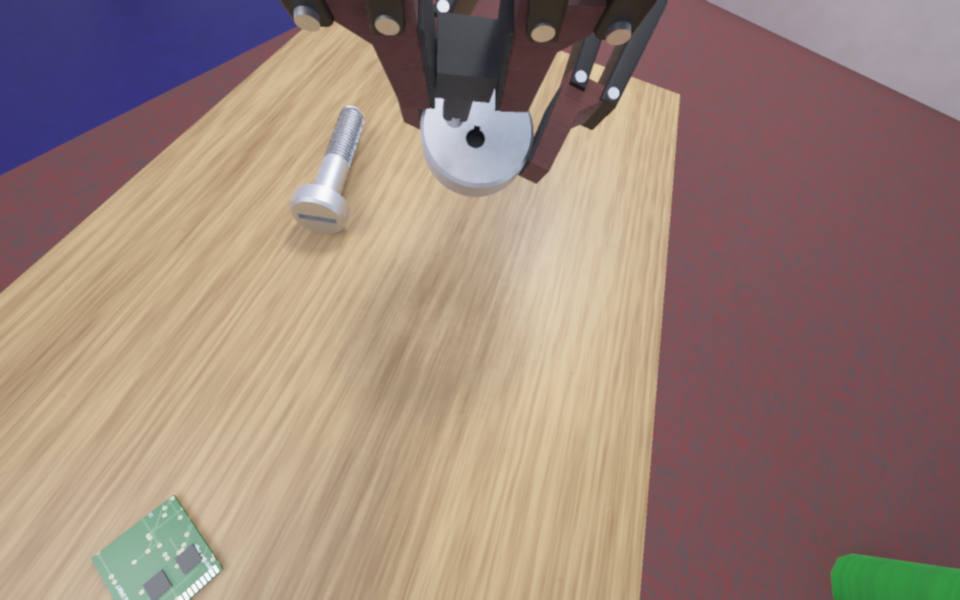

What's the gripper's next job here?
Tilt the gripped component's rear end 3° left and 2° to the far side, pivoting on its tip. Twist it 8° clockwise, as seen from its rear end. Move the gripped component 9.3 mm right and 1.9 mm to the near side. Then slide it straight in.

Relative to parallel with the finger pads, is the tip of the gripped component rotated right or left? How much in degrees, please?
Left, 6°

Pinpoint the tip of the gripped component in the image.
[454, 118]

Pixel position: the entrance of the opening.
[475, 138]

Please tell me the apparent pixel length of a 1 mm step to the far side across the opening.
2.4

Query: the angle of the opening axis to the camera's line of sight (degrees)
24°

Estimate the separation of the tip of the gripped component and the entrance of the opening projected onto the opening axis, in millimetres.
9.5 mm

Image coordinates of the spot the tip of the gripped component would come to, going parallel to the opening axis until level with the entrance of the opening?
[453, 129]

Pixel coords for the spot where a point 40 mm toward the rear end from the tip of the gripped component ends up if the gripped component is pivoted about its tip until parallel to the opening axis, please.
[458, 49]
